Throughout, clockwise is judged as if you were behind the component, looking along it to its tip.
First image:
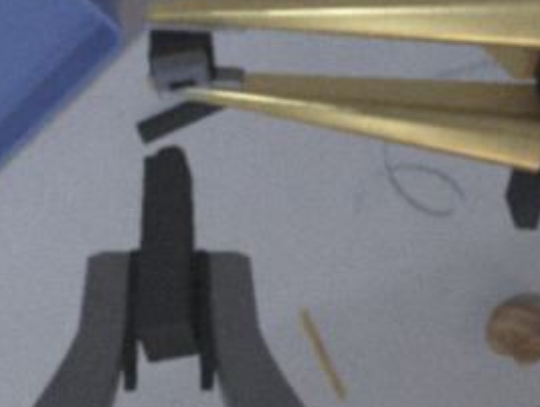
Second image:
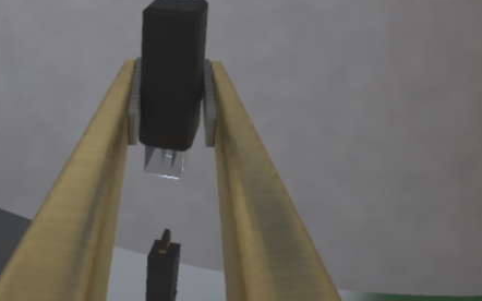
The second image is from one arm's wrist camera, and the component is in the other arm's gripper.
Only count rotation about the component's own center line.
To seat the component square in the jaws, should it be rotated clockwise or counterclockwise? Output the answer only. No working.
Clockwise
